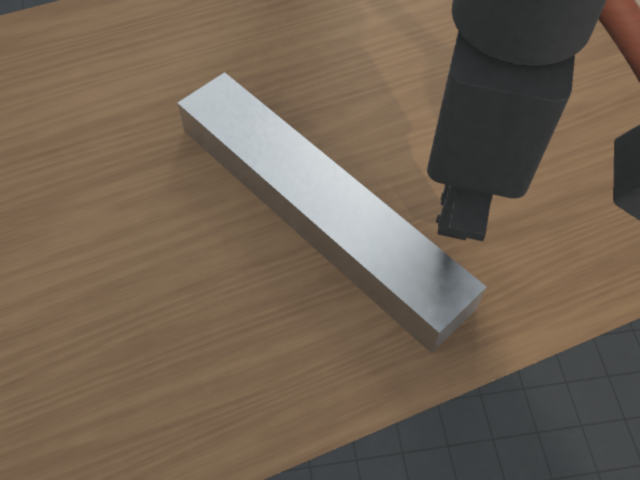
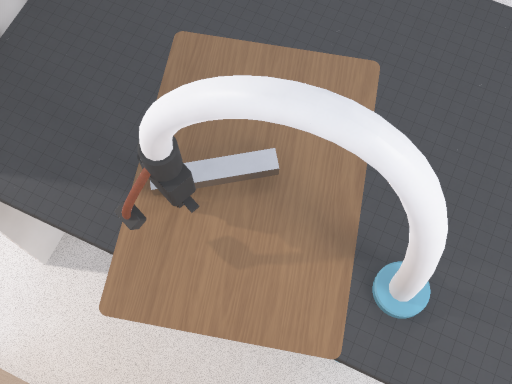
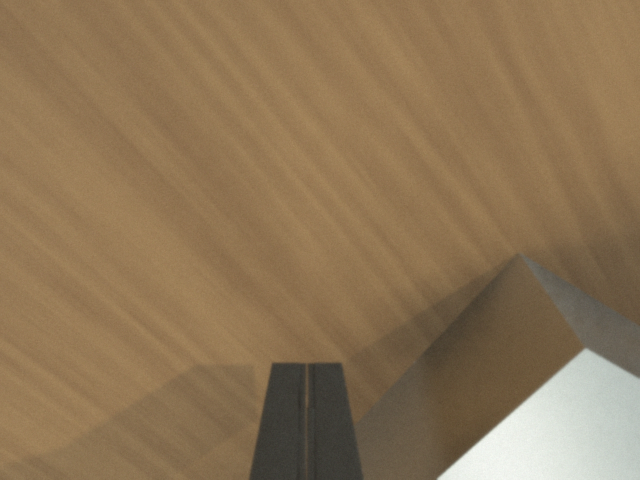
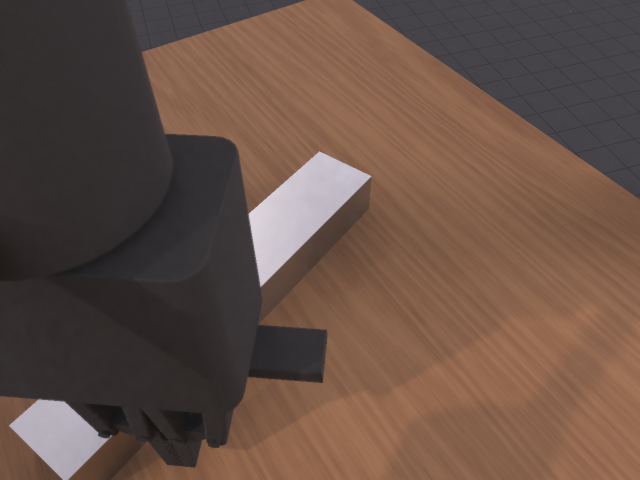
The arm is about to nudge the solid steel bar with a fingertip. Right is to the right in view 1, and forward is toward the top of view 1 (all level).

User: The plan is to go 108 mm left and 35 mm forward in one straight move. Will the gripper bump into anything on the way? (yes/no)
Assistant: yes
